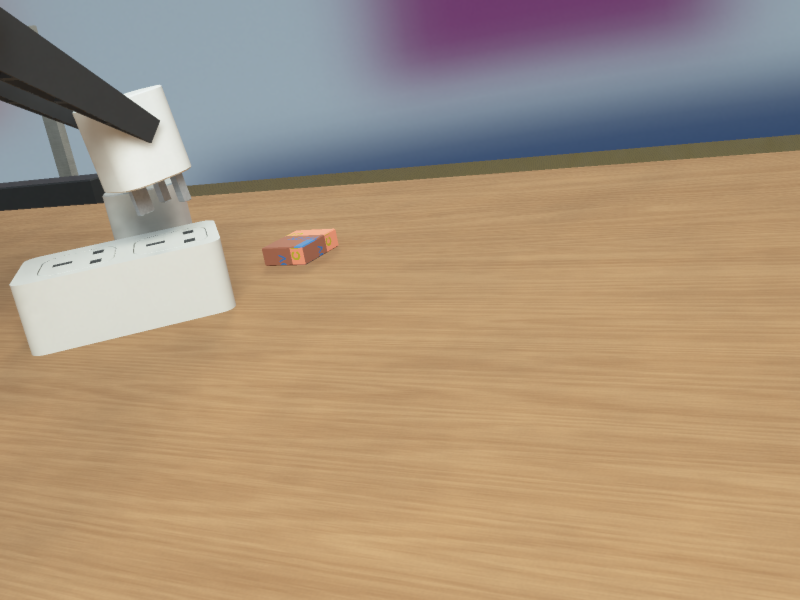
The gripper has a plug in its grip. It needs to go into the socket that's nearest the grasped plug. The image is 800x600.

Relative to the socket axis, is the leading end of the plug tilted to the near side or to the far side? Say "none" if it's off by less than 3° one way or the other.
none
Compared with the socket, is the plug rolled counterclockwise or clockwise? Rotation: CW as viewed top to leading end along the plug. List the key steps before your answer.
Across its leading end, its midline runs from (139, 216) to (178, 199)
Matched to the socket, that would run from (137, 215) to (181, 200)
So it's rolled about 27° counterclockwise
So: Counterclockwise
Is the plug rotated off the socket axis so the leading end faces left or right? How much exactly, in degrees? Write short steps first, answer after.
Leading end at (159, 207)
30 mm back along its center line: (137, 151)
If it were straight, that would be at (144, 149)
The difference has a component of 7.4 px left
At about 2.08 px/mm, that's 7.4 / 2.08 = 3.6 mm
Its top leans asin(3.6 / 30) = 7° that way, so its leading end points right
So: Right, 7°
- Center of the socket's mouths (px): (170, 240)
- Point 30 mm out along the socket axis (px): (155, 182)
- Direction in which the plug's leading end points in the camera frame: [0.28, 0.90, 0.33]
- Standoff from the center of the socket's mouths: 17.3 mm
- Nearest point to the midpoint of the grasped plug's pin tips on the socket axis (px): (161, 207)
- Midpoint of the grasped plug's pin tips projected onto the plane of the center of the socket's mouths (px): (168, 240)
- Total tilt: 7°
